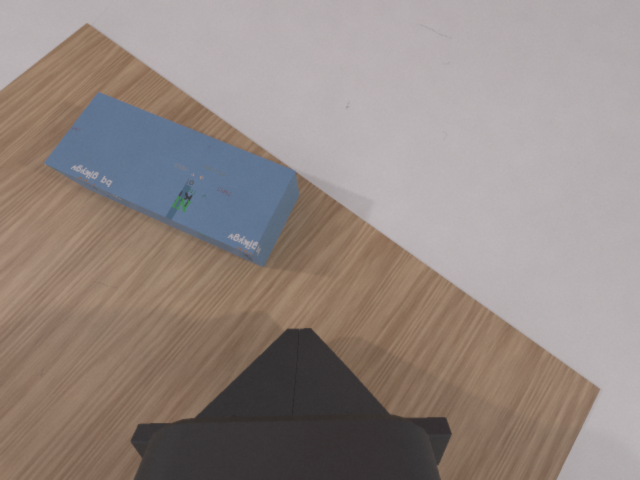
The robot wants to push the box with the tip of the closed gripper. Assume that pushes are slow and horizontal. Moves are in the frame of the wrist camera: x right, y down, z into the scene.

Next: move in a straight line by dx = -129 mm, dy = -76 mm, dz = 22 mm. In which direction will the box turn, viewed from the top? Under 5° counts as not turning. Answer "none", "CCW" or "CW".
none

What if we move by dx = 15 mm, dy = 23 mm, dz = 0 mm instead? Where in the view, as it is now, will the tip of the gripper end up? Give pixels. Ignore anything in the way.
[332, 384]

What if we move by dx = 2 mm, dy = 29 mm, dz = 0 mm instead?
[304, 396]

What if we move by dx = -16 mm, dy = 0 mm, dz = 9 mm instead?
[268, 328]

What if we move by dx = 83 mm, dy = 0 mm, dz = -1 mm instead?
[481, 335]

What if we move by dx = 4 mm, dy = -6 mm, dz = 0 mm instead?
[308, 322]

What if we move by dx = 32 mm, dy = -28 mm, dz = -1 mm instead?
[368, 274]
